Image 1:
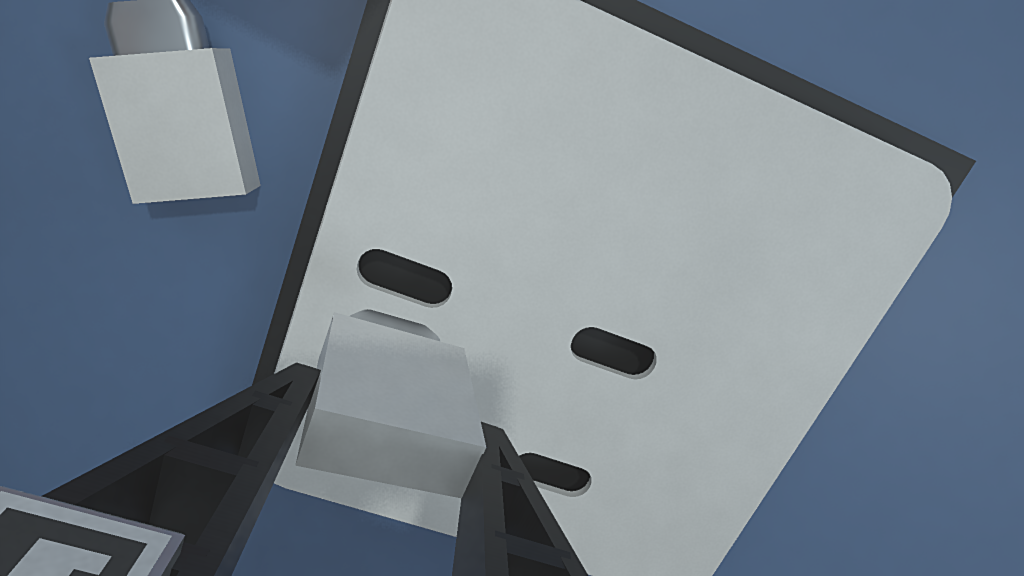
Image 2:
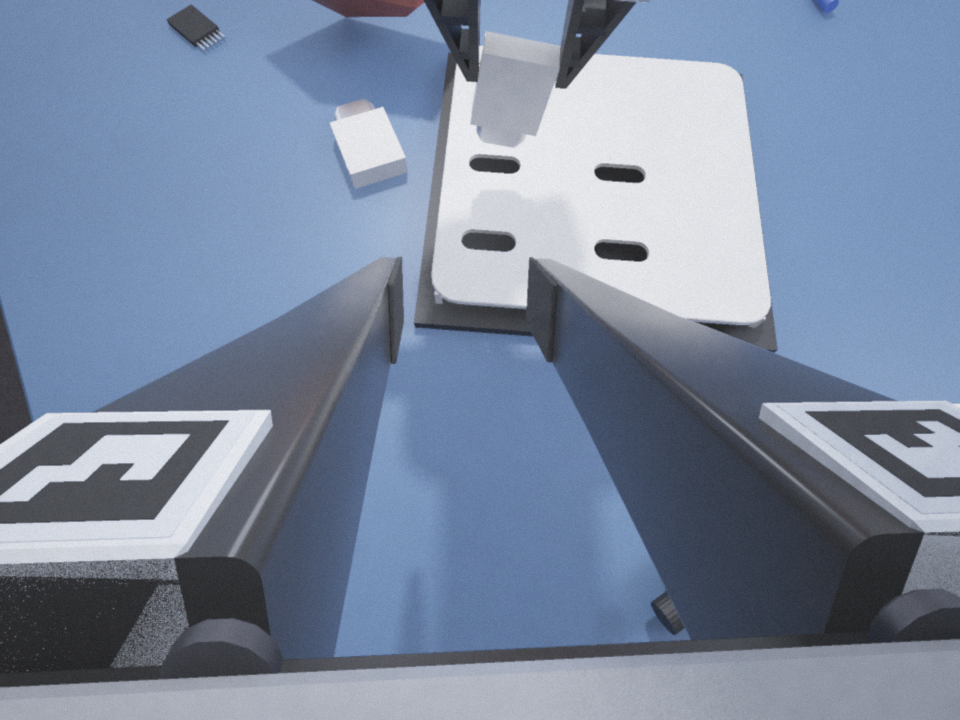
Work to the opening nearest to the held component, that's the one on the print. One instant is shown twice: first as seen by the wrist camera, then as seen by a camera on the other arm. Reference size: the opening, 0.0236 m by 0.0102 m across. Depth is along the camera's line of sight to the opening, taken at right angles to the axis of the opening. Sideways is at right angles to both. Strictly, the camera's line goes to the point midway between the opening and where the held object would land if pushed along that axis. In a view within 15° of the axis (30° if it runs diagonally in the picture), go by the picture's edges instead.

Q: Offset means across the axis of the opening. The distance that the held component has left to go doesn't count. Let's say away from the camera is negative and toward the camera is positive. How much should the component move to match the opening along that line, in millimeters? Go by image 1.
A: +4.3 mm
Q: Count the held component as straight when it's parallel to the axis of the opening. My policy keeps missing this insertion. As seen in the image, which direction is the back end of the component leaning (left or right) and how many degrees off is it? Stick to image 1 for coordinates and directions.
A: Right, 8 degrees
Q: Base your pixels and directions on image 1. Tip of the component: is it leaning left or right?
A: Left.
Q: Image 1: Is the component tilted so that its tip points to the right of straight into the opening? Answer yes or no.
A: no
